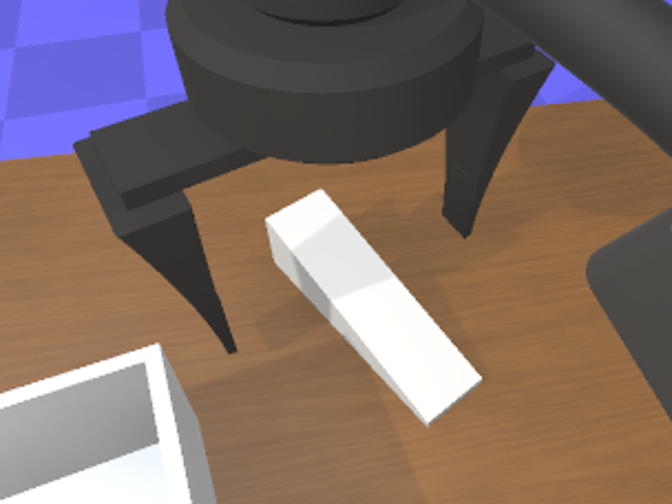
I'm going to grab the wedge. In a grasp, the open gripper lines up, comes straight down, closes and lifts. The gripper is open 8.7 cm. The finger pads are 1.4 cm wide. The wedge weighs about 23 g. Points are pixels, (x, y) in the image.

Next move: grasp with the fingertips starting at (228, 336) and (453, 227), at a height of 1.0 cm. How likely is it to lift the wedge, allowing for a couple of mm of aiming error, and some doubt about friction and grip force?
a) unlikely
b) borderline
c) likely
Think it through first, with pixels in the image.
Way in: clear.
The fingers overlap it by 0.8 cm from their tips.
Width at the pads: 2.4 cm
Once gripped, the pads press on it about 5° from head-on.
Weight: about 23 g
Center of mass: (350, 284), 0.2 cm horizontally from the middle of where it's gripped
The pads can hold that.
Answer: c
